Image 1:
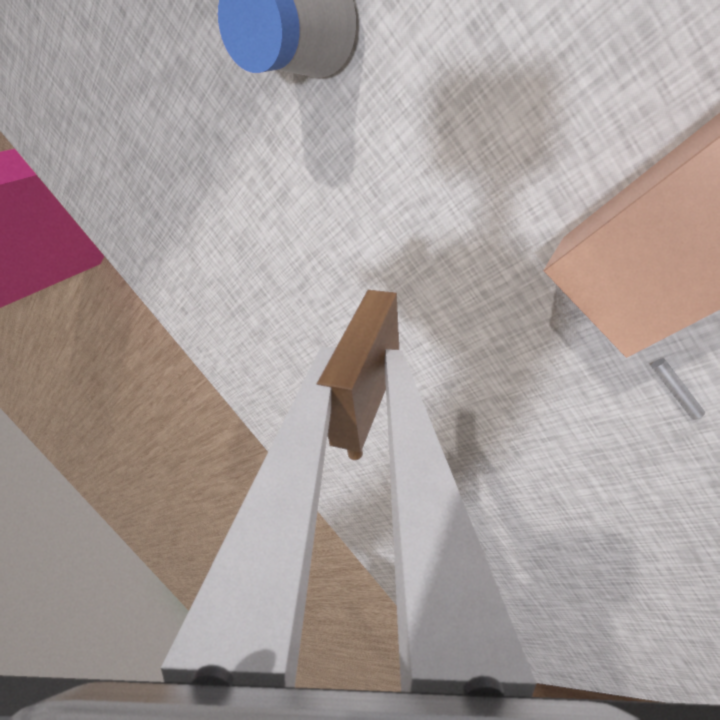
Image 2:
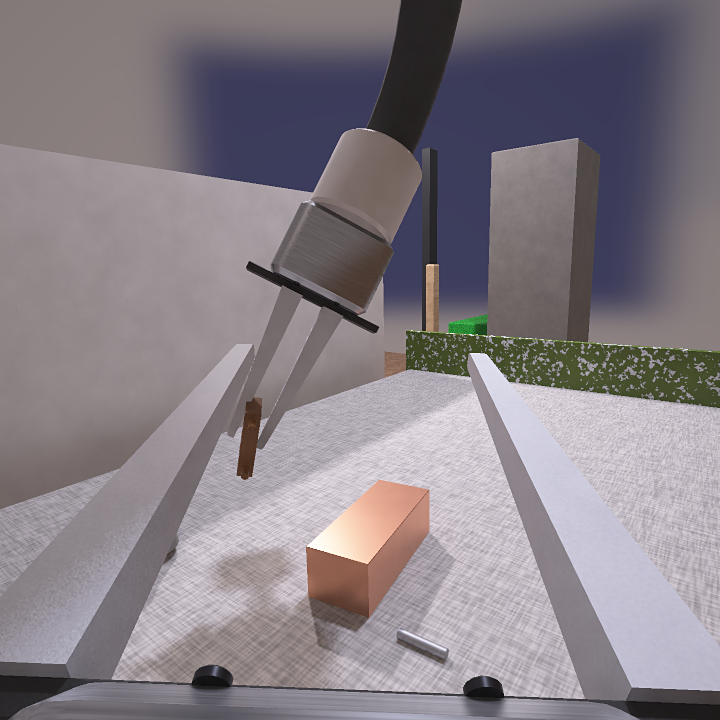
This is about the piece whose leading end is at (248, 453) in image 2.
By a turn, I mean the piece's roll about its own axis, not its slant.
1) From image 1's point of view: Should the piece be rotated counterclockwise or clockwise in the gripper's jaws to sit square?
Counterclockwise
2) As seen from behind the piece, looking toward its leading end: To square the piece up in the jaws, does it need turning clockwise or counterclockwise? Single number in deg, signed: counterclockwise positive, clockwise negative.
17
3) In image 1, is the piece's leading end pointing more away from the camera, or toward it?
Away
